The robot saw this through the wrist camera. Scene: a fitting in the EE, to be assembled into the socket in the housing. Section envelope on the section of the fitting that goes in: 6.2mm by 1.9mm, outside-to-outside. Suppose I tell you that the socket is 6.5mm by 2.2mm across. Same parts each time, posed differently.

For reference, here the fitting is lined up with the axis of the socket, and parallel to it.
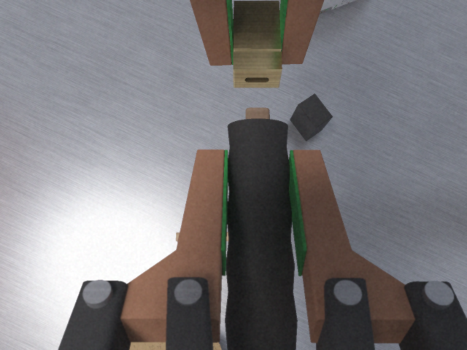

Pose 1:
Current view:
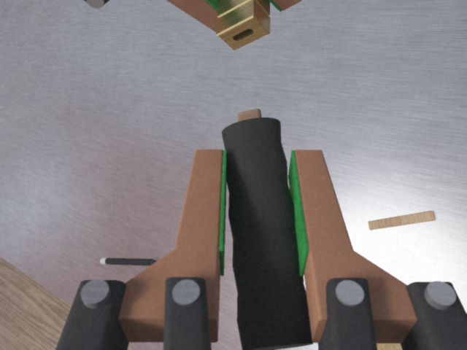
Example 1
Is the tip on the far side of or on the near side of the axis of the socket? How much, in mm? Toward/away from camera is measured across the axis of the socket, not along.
3 mm to the far side
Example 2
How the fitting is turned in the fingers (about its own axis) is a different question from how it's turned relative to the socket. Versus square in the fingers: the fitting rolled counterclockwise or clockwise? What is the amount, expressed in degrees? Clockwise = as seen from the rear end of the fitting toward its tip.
13° counterclockwise
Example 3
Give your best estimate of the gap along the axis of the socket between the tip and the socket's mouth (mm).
23

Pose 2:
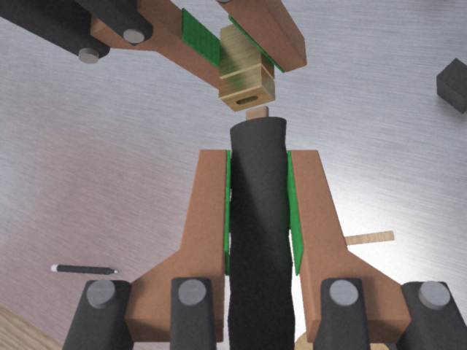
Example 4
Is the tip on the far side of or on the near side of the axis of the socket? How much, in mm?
1 mm to the near side
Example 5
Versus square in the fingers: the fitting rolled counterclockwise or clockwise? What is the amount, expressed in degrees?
27° counterclockwise
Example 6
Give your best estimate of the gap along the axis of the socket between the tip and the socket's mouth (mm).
4

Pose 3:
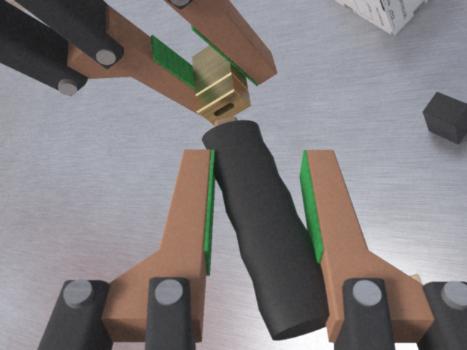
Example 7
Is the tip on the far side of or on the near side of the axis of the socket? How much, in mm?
0 mm
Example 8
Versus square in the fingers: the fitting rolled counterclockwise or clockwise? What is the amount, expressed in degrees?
2° counterclockwise
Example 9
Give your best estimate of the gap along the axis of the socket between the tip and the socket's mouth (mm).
4
